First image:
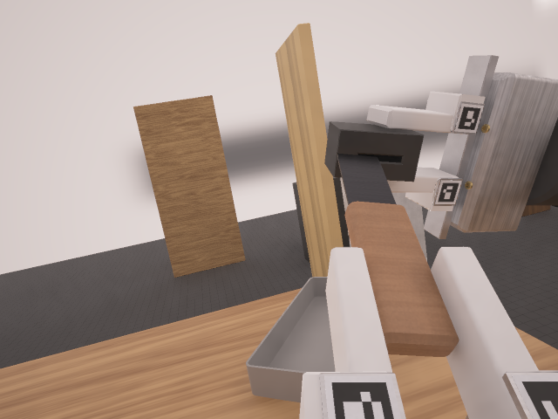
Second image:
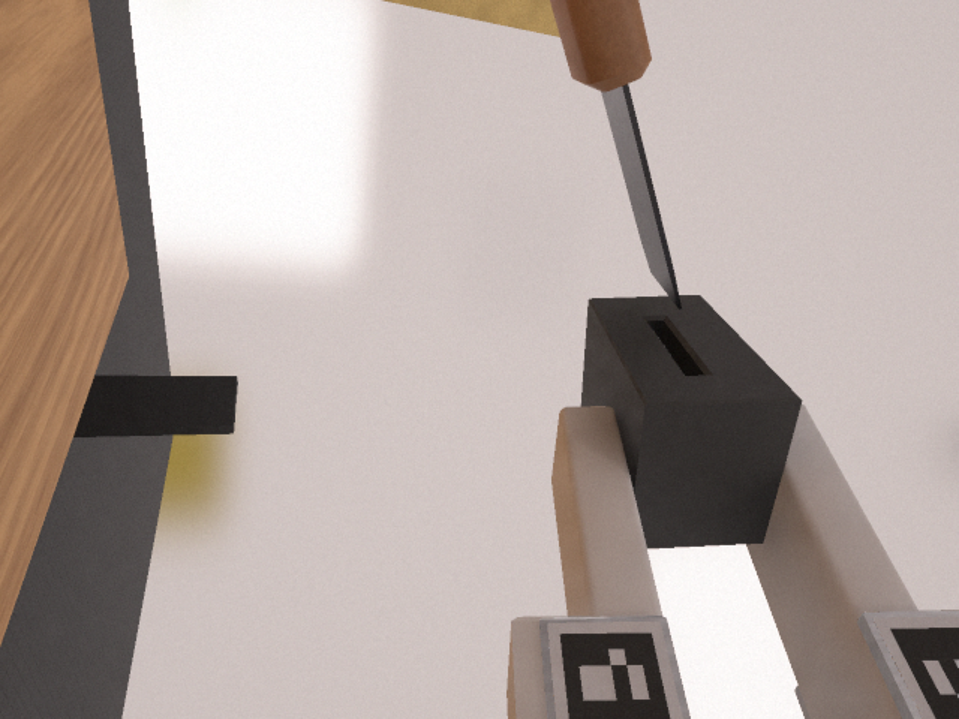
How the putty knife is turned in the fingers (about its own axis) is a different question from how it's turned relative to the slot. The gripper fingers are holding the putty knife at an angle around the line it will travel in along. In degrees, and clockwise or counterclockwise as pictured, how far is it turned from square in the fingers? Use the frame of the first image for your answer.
6.5 degrees, clockwise
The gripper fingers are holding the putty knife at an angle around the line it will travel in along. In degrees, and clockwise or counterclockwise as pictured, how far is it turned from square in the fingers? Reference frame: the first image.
6.5 degrees, clockwise
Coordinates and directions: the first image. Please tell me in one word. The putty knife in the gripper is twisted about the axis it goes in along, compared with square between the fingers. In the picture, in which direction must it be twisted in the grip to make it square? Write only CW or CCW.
CCW
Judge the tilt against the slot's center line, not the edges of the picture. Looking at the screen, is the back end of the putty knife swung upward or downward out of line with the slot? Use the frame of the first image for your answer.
downward
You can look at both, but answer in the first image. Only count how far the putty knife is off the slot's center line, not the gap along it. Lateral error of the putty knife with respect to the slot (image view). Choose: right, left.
Left
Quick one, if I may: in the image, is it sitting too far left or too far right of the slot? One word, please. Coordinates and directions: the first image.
left
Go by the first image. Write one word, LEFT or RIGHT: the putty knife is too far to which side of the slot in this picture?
LEFT
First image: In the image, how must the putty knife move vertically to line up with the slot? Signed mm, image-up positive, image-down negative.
-3 mm
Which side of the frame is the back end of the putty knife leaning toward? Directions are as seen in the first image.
Left
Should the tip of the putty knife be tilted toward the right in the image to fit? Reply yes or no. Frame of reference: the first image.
no
